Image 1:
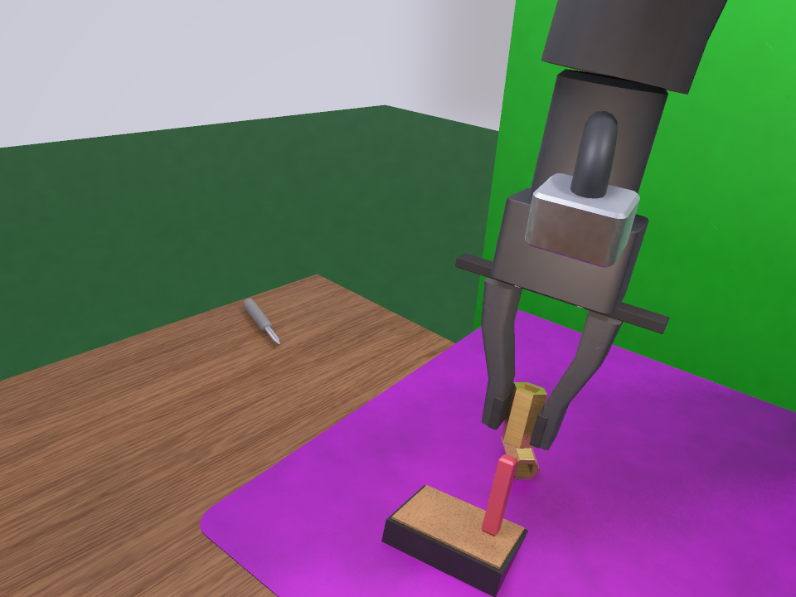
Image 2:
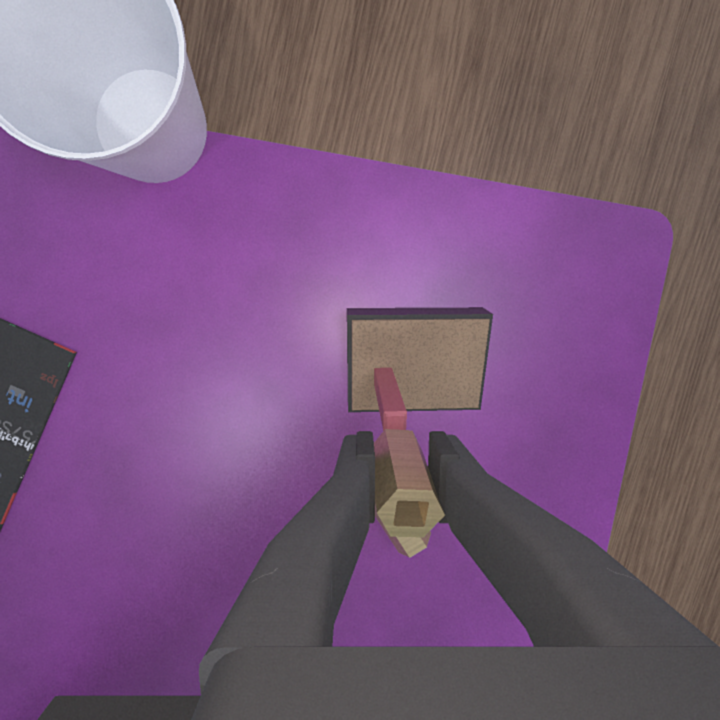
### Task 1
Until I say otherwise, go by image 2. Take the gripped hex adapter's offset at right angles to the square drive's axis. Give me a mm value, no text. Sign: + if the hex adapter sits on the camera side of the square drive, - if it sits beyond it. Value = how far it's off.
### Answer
-5.8

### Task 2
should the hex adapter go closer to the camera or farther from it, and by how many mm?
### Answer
closer to the camera, 5.8 mm

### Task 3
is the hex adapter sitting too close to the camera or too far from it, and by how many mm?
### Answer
too far from the camera, 5.8 mm

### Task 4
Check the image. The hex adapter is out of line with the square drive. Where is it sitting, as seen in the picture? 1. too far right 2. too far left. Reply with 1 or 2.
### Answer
2

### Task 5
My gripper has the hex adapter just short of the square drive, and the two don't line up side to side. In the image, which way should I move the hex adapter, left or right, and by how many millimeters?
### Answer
Right, 2.4 mm

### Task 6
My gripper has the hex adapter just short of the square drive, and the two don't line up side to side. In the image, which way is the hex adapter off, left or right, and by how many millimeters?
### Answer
Left, 2.4 mm

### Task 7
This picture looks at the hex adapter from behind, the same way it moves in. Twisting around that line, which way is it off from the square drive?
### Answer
Clockwise.
